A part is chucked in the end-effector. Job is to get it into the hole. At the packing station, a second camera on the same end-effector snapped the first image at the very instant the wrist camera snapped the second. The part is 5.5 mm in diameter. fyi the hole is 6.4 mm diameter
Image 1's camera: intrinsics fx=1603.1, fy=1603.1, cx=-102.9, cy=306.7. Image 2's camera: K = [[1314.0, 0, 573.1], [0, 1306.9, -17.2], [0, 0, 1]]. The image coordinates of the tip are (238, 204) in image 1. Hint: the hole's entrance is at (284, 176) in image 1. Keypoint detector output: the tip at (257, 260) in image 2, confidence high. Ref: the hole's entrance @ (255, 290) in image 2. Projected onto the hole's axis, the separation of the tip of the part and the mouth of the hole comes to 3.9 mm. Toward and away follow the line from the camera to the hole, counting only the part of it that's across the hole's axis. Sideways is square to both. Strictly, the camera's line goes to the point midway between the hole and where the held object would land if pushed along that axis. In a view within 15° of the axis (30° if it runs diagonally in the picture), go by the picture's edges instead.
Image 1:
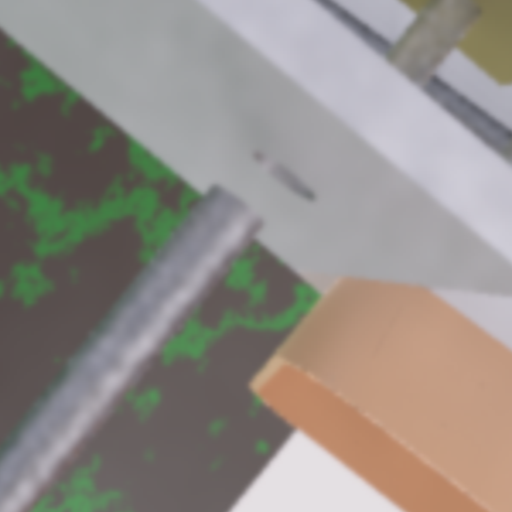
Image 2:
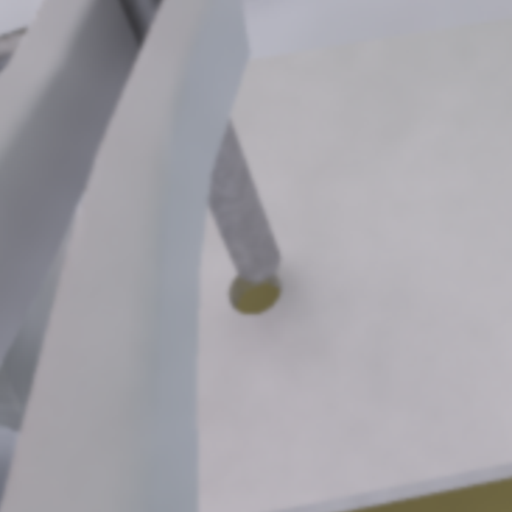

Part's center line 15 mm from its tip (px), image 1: (126, 342)
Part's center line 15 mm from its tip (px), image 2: (233, 199)
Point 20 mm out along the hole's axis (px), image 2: (221, 211)
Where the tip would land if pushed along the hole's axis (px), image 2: (263, 275)
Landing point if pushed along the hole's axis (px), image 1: (267, 168)

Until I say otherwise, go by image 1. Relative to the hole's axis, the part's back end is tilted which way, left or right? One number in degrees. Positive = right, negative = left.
0

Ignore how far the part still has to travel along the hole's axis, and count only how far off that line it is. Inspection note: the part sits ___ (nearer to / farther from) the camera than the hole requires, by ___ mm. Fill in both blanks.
Farther from, 2 mm

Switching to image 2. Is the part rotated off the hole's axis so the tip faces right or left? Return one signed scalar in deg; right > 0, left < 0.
0
